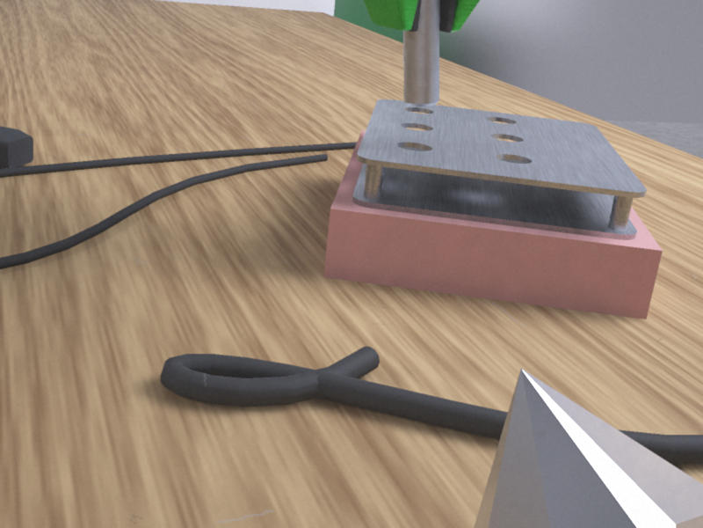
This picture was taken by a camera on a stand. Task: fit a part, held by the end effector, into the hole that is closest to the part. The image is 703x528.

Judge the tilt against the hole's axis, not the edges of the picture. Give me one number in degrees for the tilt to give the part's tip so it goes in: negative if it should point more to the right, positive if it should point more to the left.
+8°

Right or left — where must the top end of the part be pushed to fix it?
It must be pushed to the right.

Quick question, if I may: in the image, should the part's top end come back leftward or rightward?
It should come back 8° rightward.
